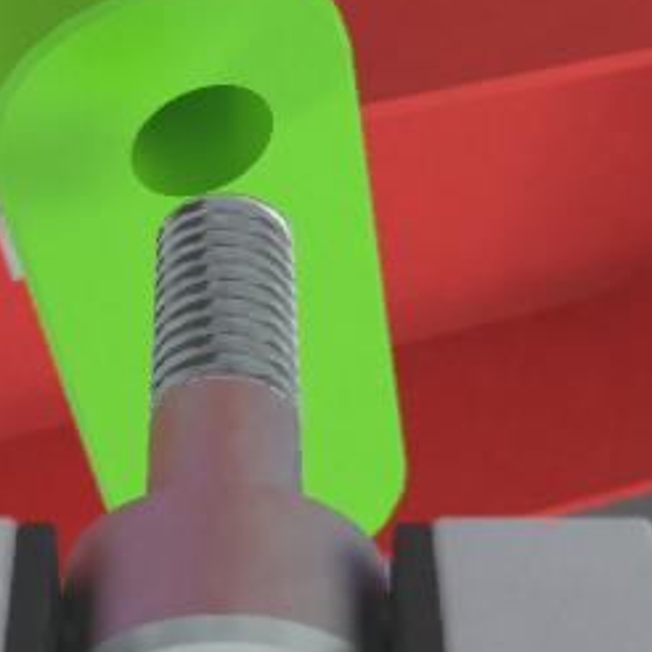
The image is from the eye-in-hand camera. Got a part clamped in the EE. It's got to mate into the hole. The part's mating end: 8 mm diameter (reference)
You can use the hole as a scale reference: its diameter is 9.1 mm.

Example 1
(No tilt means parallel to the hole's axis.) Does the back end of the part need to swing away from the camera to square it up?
Yes

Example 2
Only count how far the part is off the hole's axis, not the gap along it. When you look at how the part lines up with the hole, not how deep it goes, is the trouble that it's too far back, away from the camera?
No

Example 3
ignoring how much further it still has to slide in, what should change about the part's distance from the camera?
make it farther

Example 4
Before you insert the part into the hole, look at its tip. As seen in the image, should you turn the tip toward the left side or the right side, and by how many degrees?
The left side, 17 degrees

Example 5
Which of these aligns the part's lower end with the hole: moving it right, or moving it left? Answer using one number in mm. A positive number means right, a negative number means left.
1
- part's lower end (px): (224, 238)
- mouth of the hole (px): (202, 142)
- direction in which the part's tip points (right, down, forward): [0.00, -0.63, 0.78]
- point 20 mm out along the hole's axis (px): (325, 396)
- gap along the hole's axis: 8 mm
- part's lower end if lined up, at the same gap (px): (247, 235)
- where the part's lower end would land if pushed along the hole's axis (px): (180, 144)
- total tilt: 20 degrees
